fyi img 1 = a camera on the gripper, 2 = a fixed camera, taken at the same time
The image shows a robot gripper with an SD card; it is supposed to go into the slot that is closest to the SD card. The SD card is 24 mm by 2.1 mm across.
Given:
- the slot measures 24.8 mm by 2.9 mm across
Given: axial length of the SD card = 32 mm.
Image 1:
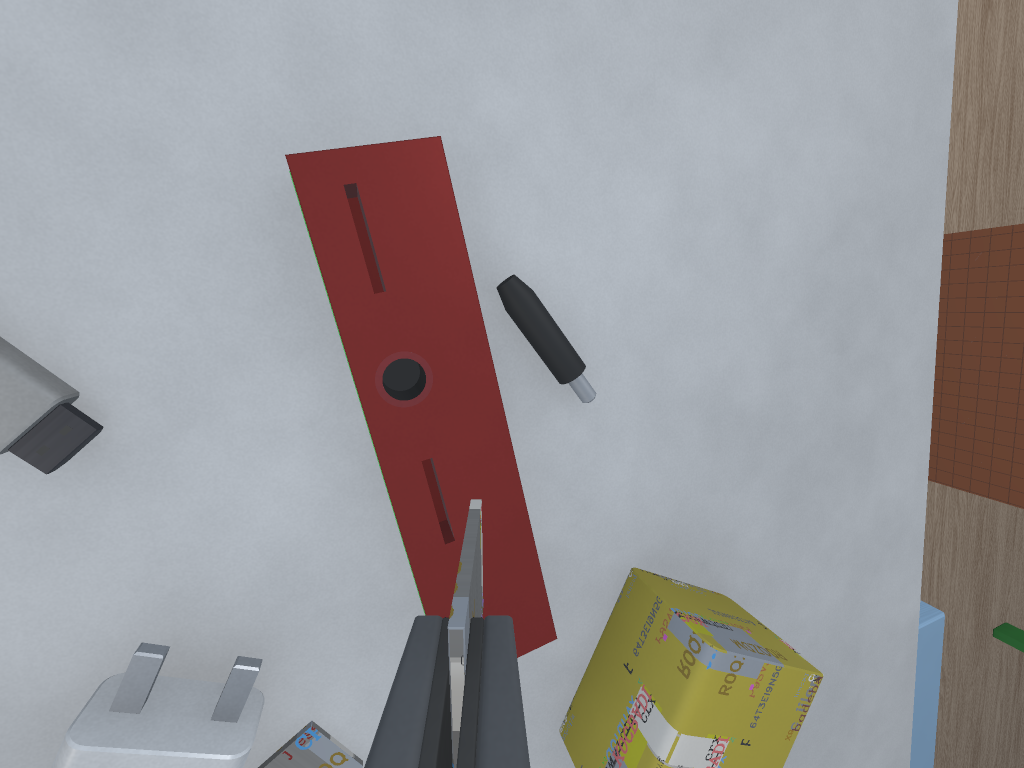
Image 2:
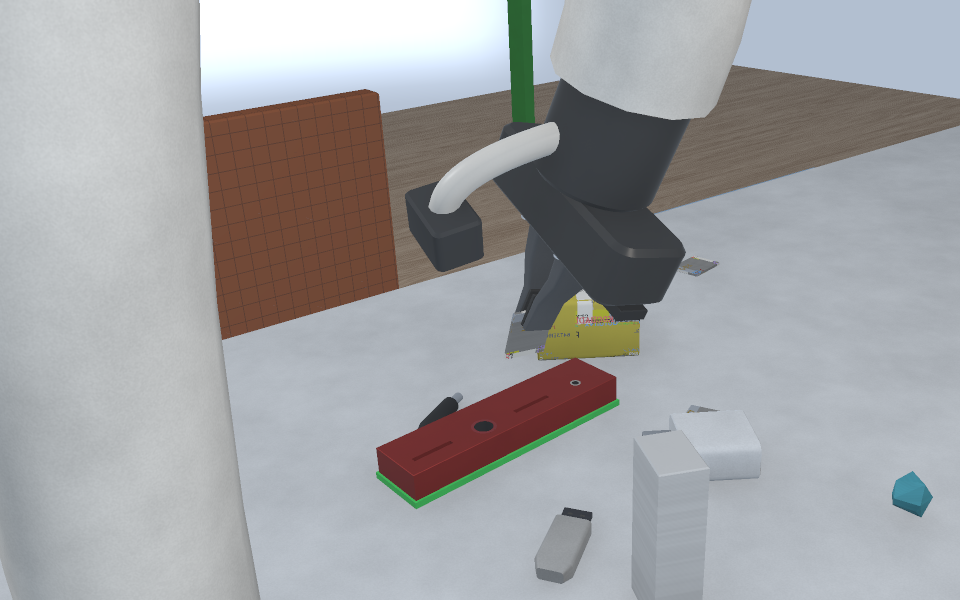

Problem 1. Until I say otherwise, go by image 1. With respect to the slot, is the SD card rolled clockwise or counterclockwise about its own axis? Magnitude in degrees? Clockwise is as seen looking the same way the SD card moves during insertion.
Clockwise, 12.4°

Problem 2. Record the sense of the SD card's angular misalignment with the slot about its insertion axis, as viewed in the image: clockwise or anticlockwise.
clockwise

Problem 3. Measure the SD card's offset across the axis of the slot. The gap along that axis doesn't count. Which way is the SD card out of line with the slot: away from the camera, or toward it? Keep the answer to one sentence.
It is out of line toward the camera.

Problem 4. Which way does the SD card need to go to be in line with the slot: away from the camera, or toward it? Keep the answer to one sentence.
It needs to go away from the camera.
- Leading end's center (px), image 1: (477, 553)
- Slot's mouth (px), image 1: (438, 502)
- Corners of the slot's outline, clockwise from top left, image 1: (421, 461), (432, 457), (455, 540), (445, 544)
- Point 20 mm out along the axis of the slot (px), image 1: (452, 539)
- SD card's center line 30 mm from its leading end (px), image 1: (460, 693)
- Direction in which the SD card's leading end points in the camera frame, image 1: [0.00, -0.21, 0.98]
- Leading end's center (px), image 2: (523, 354)
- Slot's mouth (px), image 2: (531, 403)
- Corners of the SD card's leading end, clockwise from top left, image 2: (503, 357), (541, 349), (543, 351), (505, 360)
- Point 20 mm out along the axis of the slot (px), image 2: (530, 372)
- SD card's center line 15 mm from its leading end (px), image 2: (528, 334)
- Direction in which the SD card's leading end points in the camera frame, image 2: [-0.14, 0.76, 0.63]
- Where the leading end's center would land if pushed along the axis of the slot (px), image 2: (525, 402)
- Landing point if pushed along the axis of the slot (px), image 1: (450, 493)

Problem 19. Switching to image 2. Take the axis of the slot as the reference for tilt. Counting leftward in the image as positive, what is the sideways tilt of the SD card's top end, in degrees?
-11.6°

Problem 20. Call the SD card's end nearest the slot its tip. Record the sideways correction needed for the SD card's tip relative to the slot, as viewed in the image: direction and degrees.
Right, 11.6°
